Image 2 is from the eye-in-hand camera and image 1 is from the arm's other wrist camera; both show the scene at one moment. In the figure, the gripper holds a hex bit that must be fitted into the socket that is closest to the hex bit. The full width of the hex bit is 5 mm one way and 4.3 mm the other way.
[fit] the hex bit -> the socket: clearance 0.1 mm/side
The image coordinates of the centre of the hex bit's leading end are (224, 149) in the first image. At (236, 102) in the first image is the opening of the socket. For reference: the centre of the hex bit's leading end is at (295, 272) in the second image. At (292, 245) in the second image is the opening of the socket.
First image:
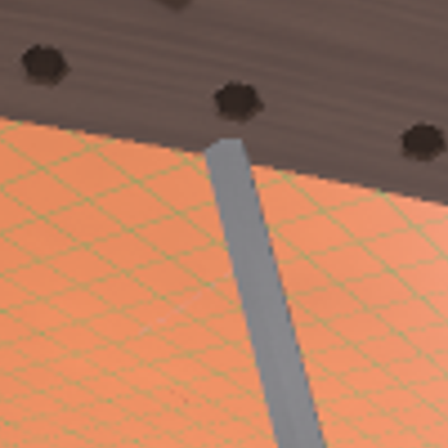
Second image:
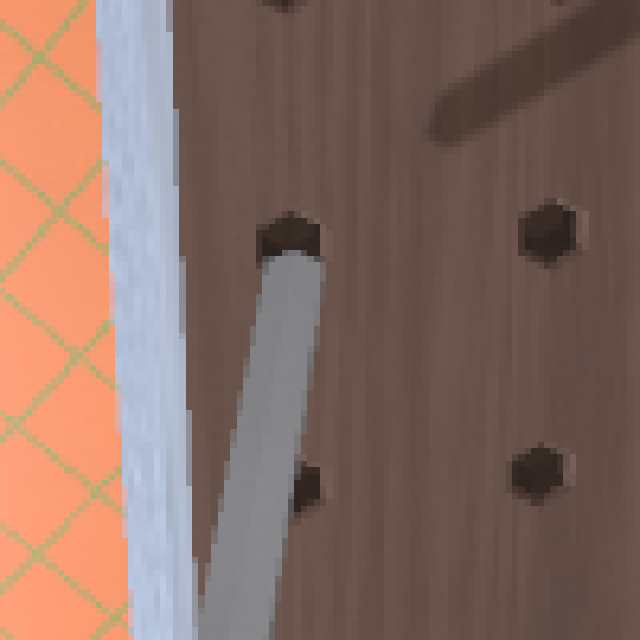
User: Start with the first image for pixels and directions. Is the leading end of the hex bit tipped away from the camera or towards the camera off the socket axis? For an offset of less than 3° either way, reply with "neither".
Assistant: Towards

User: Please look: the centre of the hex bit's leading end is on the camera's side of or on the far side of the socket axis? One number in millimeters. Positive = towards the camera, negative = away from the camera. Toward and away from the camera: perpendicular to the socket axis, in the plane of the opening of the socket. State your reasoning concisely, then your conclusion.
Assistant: The first image: leading end at (224, 149), socket at (236, 102)
The second image: leading end at (295, 272), socket at (292, 245)
Let g be the gap along the axis, d the offset away from the first image's camera, and s the offset to the right in the first image
s ≈ -0.9 mm
In the first image it looks 5.2 mm out along the axis: 0.64 g + 0.77 d = 5.2
In the second image it looks -0.2 mm across the axis (right is positive): -1.0 d - 0.01 s = -0.2
Solving: g = 7.9 mm, d = 0.2 mm
So: -0.2

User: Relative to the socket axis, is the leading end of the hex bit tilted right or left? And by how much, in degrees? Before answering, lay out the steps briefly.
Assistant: Leading end at (224, 149)
30 mm back along its center line: (289, 401)
If it were straight, that would be at (208, 368)
The difference has a component of 86.2 px right
At about 10.54 px/mm, that's 86.2 / 10.54 = 8.2 mm
Its rear end leans asin(8.2 / 30) = 16° that way, so its leading end points left
So: 16° left

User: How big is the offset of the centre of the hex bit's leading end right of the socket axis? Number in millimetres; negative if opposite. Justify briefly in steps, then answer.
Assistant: Leading end at (224, 149), socket at (236, 102)
Gap along the axis ≈ 7.9 mm
Pushed straight in, it lands at (228, 102)
Its miss has a component of 8.1 px left
Scale that way ≈ 8.92 px/mm
Offset = 8.1 / 8.92 = 0.9 mm
So: -0.9

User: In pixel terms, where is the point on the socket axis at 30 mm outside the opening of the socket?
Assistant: (222, 303)

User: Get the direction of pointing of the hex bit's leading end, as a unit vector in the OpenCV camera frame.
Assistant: [-0.24, -0.92, 0.31]

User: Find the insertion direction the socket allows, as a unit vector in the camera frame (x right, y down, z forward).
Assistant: [0.00, -0.83, 0.56]

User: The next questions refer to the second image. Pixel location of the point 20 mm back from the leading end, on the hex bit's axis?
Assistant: (263, 464)

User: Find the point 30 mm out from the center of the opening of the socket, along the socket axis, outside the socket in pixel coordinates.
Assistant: (327, 413)

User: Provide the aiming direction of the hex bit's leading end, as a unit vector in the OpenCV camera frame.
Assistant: [0.15, -0.61, 0.78]

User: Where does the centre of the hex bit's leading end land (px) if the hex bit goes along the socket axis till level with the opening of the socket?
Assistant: (288, 235)

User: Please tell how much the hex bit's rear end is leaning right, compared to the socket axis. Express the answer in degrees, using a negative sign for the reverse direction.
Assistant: -14

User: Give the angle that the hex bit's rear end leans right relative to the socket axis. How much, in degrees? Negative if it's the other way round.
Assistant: -14
